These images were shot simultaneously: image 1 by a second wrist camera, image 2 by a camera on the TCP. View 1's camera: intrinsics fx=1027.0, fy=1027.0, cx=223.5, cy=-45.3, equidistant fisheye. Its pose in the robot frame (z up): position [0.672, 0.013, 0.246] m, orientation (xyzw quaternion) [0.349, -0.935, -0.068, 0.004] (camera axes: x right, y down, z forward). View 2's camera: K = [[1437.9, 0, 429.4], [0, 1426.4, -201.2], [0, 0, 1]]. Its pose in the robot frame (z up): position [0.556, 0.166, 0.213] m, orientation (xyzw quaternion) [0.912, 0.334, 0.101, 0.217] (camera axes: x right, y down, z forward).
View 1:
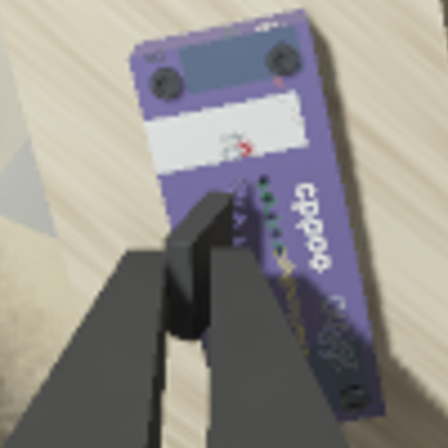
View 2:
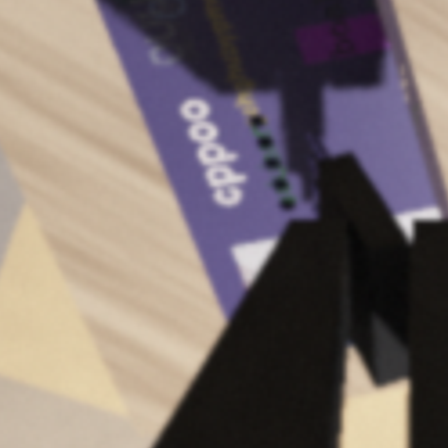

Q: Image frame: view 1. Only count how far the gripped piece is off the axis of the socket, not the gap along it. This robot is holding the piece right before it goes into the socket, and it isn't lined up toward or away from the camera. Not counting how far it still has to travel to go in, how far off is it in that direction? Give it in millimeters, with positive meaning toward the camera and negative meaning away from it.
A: +1 mm
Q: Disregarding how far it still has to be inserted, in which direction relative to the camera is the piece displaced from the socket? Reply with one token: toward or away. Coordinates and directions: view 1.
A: toward
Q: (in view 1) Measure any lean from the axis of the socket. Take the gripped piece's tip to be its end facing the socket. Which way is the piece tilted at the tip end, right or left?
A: Right
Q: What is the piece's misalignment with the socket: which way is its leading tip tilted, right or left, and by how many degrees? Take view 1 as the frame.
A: Right, 21 degrees
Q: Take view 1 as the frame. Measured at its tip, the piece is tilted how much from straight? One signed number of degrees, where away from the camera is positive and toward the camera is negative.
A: -8°
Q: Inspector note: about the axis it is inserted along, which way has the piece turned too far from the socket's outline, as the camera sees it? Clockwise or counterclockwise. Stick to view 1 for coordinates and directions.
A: clockwise
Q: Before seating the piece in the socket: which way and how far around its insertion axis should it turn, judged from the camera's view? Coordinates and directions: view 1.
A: counterclockwise 13°
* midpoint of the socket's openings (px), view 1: (272, 217)
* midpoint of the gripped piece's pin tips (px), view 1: (242, 216)
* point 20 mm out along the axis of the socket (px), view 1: (273, 264)
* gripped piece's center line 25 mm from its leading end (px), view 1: (181, 290)
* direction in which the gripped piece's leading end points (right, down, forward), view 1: [0.39, -0.25, 0.89]
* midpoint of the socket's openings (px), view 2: (272, 163)
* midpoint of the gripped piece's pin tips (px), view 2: (314, 183)
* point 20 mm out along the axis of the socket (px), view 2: (261, 287)
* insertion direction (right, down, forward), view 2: [-0.04, -0.46, 0.89]
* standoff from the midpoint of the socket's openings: 2 mm
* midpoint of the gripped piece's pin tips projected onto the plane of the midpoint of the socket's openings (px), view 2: (315, 169)
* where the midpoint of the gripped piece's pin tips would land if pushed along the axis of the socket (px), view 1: (242, 211)
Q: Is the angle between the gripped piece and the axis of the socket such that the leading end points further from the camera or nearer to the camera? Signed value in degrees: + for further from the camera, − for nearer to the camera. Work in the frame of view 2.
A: 10
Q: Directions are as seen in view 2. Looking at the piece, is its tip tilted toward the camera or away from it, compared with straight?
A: away
